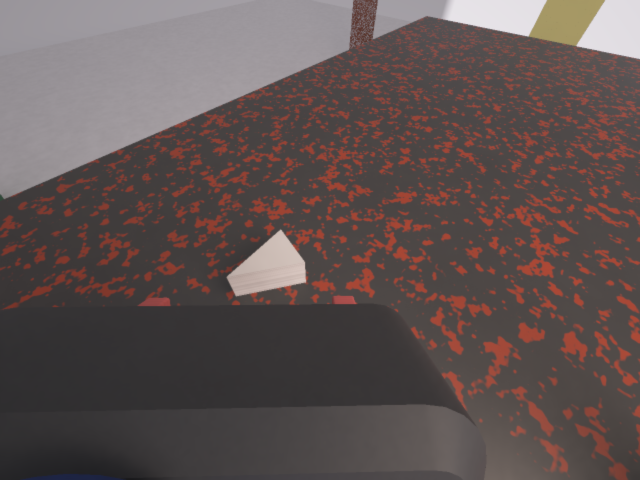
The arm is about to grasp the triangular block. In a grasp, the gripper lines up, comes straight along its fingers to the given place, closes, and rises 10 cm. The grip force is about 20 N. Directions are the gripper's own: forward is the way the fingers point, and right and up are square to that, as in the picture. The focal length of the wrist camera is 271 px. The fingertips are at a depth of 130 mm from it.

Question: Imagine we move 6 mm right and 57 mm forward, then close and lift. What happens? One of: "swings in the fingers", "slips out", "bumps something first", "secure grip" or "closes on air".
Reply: secure grip
